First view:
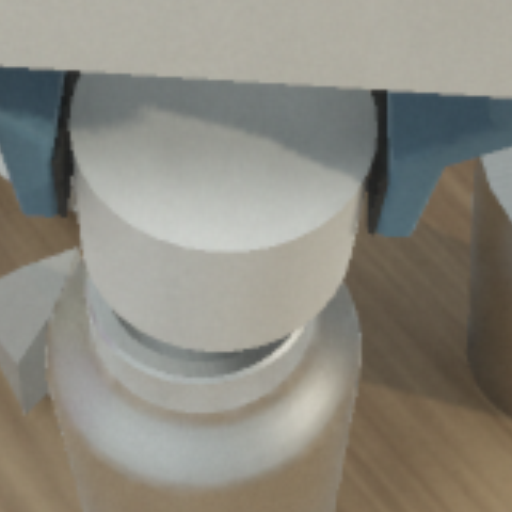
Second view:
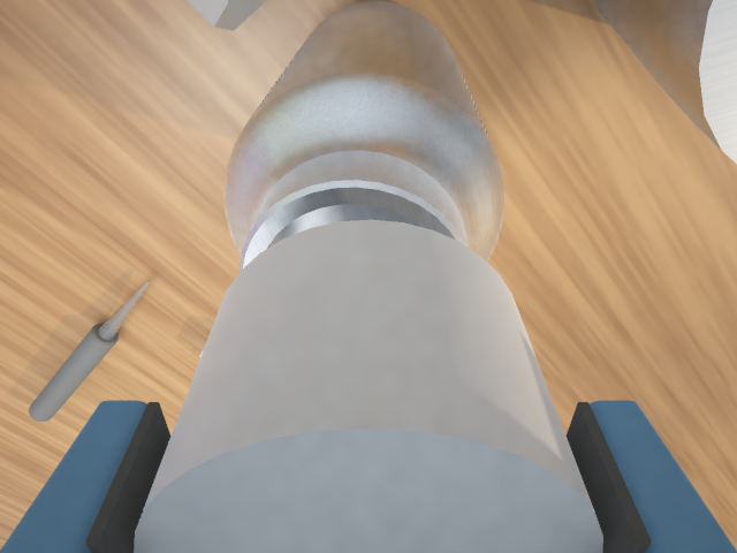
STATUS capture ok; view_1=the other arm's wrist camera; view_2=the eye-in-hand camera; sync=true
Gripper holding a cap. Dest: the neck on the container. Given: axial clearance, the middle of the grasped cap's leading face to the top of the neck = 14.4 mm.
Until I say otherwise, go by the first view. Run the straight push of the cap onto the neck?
Not yet. Swing the cap's rear end 2 deg left, pivoting on its leading end. Shift the cap 2.8 mm left. Then slide it straight on.
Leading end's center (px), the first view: [217, 227]
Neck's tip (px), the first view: [201, 272]
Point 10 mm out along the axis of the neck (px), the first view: [200, 242]
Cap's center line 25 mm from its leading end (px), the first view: [223, 137]
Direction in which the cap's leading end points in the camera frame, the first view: [-0.08, 0.59, 0.80]
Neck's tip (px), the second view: [355, 290]
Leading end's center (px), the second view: [368, 350]
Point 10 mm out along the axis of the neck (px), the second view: [351, 330]
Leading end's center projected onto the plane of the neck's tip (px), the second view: [372, 289]
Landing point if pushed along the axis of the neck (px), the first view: [218, 272]
